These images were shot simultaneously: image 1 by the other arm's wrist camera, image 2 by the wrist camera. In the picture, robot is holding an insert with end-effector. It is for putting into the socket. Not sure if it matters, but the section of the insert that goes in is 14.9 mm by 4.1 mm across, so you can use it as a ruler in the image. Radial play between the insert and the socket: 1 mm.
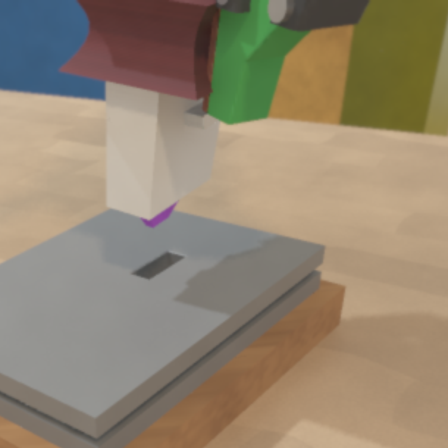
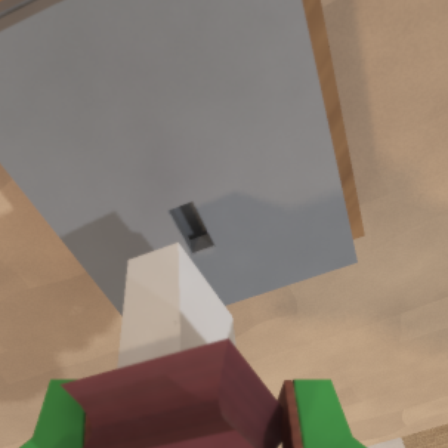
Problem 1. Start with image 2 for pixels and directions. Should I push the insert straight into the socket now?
Not yet. Tilt the insert's tail end 6 degrees to the right, pivoting on its tip. Twist it 5 degrees clockwise, as seen from its tail end. Move the insert 3.8 mm to the right and 3.7 mm away from the viewer. Then push it straight in.
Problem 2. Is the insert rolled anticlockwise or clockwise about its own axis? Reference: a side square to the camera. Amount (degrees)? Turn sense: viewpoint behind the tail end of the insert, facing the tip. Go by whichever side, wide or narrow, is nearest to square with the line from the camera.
25 degrees anticlockwise
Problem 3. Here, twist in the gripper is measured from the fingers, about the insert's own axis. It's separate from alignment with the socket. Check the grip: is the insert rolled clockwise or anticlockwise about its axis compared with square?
Anticlockwise
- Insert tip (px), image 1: (157, 221)
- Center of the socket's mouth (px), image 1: (158, 264)
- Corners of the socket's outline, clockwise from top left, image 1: (130, 273), (168, 250), (186, 255), (148, 278)
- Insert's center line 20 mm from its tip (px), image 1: (164, 141)
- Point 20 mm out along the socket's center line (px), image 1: (158, 191)
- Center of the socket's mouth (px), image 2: (192, 229)
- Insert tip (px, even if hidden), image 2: (182, 263)
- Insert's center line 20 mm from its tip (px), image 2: (184, 335)
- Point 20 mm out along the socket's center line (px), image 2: (203, 289)
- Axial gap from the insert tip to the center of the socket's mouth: 14.2 mm
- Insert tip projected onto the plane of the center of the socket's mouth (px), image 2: (175, 221)
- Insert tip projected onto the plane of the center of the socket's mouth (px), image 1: (157, 273)
